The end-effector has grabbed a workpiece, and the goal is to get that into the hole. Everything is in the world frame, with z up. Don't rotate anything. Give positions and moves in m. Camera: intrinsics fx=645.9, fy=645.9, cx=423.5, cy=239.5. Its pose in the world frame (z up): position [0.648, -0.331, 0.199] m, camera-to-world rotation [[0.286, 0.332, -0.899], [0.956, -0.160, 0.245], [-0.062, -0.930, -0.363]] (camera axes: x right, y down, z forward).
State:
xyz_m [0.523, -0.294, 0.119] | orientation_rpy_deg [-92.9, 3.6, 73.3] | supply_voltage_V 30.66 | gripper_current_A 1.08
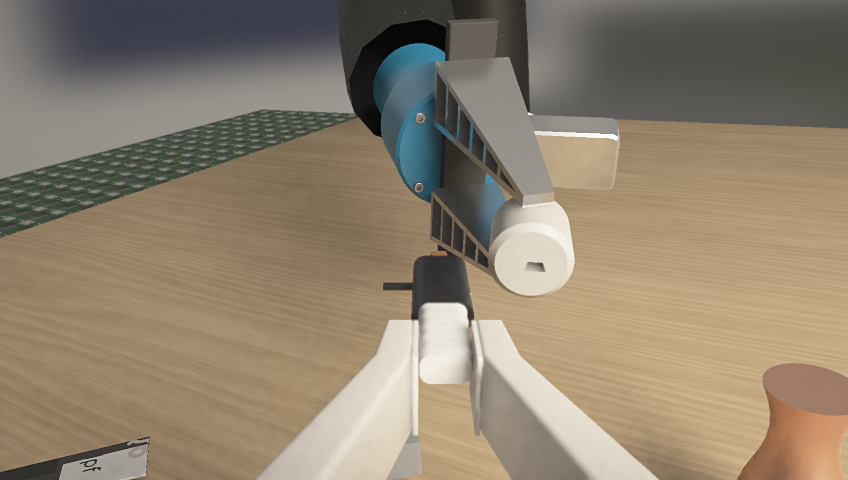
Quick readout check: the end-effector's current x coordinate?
0.523 m
